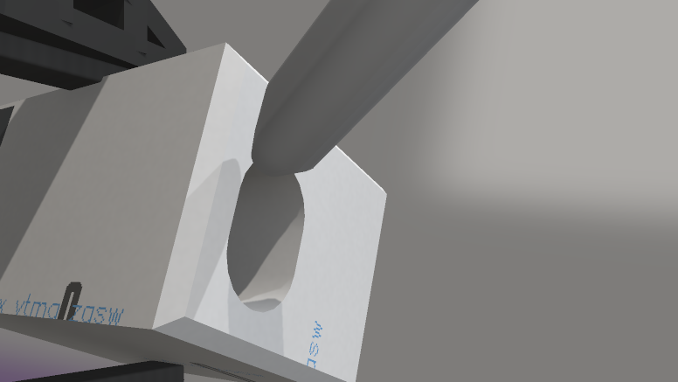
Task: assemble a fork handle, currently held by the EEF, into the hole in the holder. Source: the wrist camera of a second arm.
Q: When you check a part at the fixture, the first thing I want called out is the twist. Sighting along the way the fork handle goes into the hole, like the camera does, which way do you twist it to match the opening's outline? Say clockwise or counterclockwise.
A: counterclockwise

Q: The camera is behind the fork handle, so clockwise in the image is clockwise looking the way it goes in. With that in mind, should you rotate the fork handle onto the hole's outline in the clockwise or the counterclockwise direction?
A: Rotate it in the counterclockwise direction.

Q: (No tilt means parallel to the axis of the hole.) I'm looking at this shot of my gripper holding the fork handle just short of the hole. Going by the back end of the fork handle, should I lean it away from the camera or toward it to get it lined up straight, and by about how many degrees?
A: Away from the camera, 17°

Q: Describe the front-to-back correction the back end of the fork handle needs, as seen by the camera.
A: Leaning away from the camera

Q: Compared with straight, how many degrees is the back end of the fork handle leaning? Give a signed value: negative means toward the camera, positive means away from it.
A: -17°

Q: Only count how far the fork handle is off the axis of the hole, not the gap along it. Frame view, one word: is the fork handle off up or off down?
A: up

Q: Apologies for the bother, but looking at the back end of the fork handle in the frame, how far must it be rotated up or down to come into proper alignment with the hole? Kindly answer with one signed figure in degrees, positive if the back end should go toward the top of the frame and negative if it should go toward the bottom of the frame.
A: -28°

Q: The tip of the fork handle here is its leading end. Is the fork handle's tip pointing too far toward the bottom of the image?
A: Yes

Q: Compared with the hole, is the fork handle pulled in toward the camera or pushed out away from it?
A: Pulled in
